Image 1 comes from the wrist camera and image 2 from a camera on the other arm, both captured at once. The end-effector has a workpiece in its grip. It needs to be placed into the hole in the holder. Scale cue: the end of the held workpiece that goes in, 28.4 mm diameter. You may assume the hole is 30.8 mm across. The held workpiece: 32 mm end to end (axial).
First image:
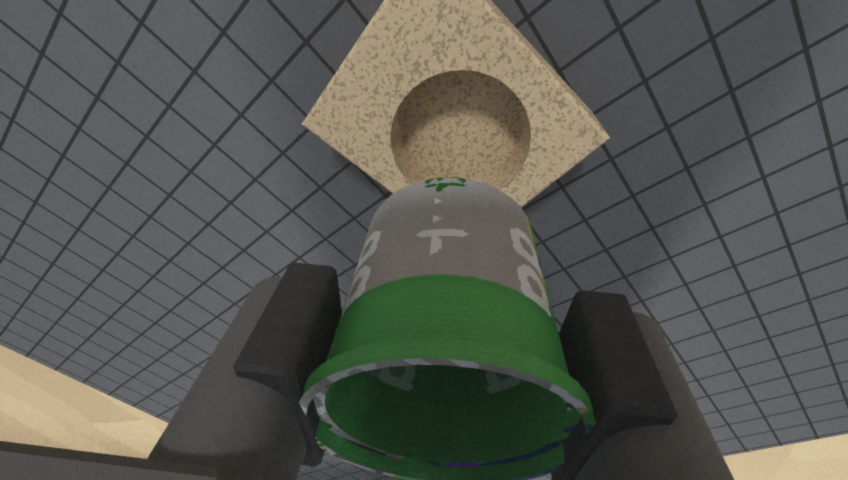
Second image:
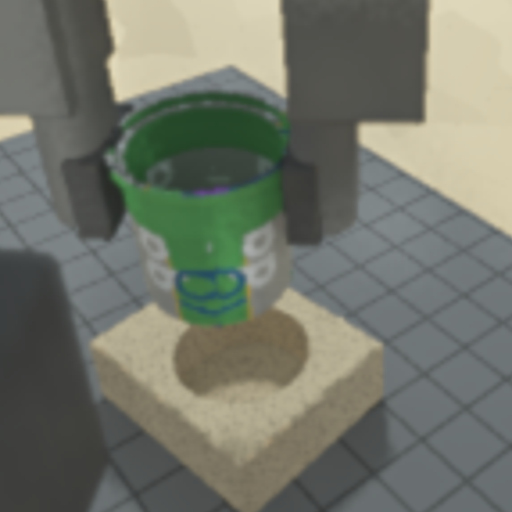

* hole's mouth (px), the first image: (459, 143)
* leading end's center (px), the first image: (449, 246)
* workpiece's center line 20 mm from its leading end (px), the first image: (445, 346)
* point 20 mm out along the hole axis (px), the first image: (456, 190)
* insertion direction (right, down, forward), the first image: [0.09, -0.62, 0.78]
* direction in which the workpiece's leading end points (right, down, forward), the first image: [0.07, -0.67, 0.74]
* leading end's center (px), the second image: (220, 273)
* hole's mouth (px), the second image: (242, 350)
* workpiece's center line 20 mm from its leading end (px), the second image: (210, 192)
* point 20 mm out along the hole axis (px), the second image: (233, 281)
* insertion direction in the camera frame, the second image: [0.01, 0.82, 0.57]
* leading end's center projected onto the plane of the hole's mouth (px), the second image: (234, 372)
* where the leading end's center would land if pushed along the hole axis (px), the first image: (454, 170)
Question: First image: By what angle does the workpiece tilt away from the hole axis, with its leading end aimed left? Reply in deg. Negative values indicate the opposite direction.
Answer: +1
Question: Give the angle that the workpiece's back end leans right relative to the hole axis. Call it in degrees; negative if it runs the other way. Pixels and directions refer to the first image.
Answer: +1
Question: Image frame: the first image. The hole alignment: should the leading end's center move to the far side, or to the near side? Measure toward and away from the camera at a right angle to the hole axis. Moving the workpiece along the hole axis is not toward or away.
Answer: near side
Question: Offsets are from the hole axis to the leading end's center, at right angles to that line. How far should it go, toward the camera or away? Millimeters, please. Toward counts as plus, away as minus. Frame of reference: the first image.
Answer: +6.7 mm
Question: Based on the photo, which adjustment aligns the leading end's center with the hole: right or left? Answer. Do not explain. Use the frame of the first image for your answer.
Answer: right
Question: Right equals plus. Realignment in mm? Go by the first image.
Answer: 0.8 mm
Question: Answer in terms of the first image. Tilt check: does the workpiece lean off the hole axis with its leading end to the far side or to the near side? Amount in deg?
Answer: 4° to the near side
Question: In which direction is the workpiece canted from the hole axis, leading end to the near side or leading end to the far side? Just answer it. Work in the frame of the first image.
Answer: near side
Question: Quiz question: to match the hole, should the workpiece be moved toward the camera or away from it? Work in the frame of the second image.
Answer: Away from it
